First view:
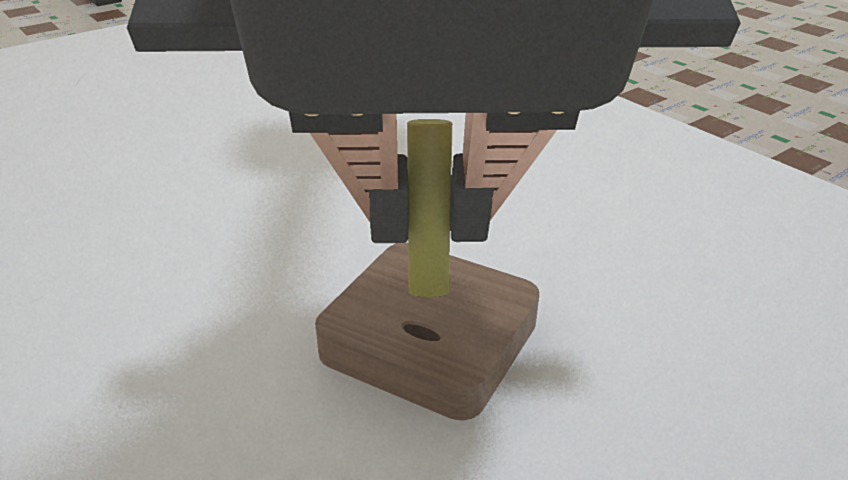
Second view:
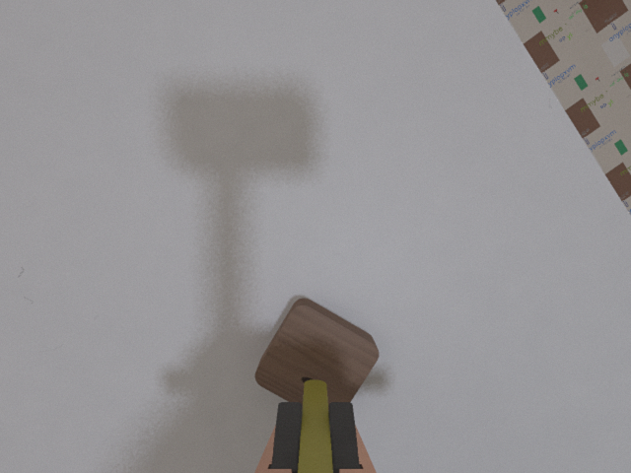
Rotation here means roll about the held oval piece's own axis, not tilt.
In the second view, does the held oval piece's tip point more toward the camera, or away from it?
away

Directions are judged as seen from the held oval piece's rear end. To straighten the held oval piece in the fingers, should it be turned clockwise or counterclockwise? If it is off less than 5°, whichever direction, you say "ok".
ok
